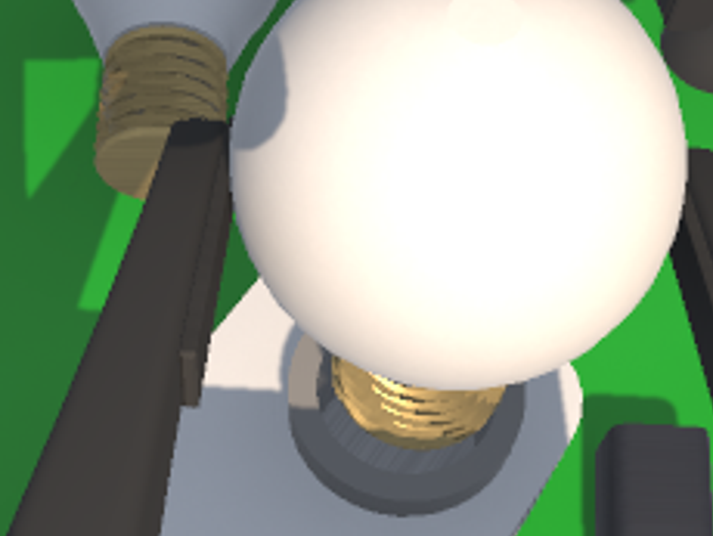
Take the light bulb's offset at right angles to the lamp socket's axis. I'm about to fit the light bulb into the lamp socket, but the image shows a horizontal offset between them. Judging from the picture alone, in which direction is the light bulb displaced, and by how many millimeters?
Right, 1 mm.
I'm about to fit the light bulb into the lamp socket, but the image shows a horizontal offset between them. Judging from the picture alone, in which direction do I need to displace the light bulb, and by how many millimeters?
Left, 1 mm.
